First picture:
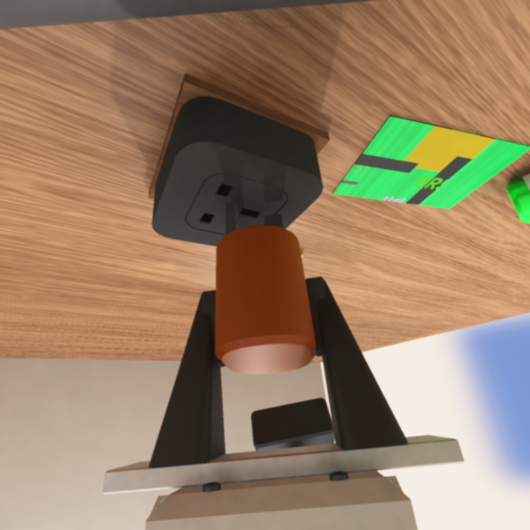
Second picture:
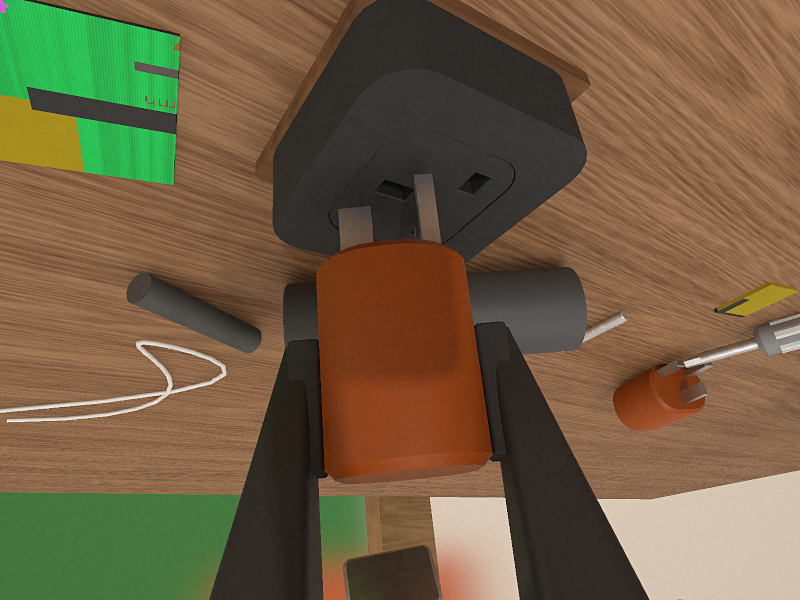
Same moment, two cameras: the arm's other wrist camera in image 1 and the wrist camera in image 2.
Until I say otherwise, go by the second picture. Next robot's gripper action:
Tilt the gripped plug's back end 7° to the near side, pivoting on its tip. Roll it 35° clockwise, as seen from its back end. Shift the gripped plug 0.0092 m right and 0.0041 m to the far side. Then guide it straight in.
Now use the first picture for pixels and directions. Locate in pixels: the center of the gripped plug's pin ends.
(256,219)
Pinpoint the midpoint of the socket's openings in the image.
(234,210)
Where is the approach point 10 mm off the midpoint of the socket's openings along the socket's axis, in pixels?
(235,228)
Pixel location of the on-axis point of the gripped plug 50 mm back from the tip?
(265,321)
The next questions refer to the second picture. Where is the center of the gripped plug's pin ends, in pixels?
(384,207)
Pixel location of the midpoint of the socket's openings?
(419,199)
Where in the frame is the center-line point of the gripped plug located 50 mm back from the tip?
(403,405)
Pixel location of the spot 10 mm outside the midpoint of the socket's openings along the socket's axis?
(424,230)
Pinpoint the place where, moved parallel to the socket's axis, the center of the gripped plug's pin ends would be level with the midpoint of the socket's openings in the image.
(383,194)
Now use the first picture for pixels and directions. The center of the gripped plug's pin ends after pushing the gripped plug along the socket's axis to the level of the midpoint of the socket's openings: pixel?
(256,212)
